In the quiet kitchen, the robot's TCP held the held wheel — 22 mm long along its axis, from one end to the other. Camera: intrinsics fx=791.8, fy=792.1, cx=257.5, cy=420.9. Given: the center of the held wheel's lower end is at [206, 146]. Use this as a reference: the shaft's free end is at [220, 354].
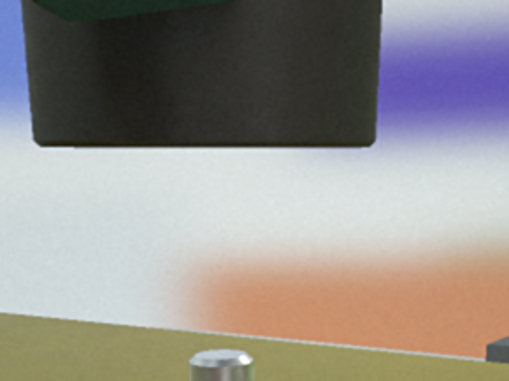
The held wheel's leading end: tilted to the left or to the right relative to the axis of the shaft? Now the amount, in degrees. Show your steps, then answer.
Leading end at [206, 146]
10 mm back along its center line: [205, 68]
If it were straight, that would be at [203, 69]
The difference has a component of 1.6 px to the right
At about 7.37 px/mm, that's 1.6 / 7.37 = 0.2 mm
Its top leans asin(0.2 / 10) = 1° that way, so its leading end points to the left
Answer: left, 1°

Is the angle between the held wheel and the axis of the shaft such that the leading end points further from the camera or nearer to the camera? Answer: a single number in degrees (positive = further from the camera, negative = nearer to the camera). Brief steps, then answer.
If it were straight, the held wheel would be seen about 94° from end-on
It's seen about 90° from end-on
Its top leans 94 - 90 = 4° nearer to the camera, so its leading end points further from the camera
Answer: 4

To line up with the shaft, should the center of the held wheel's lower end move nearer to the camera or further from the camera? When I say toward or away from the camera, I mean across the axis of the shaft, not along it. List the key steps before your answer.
Leading end at [206, 146], shaft at [220, 354]
Gap along the axis ≈ 27.9 mm
Pushed straight on, it lands at [214, 344]
Its miss has a component of 10.1 px further from the camera
Scale that way ≈ 1.22 px/mm
Offset = 10.1 / 1.22 = 8.3 mm
Answer: nearer

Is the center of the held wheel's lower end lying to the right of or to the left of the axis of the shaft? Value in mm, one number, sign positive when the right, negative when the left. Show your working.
Leading end at [206, 146], shaft at [220, 354]
Gap along the axis ≈ 27.9 mm
Pushed straight on, it lands at [214, 344]
Its miss has a component of 6.3 px to the left
Scale that way ≈ 6.95 px/mm
Offset = 6.3 / 6.95 = 0.9 mm
Answer: -0.9
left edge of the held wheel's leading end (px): [37, 146]
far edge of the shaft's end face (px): [220, 349]
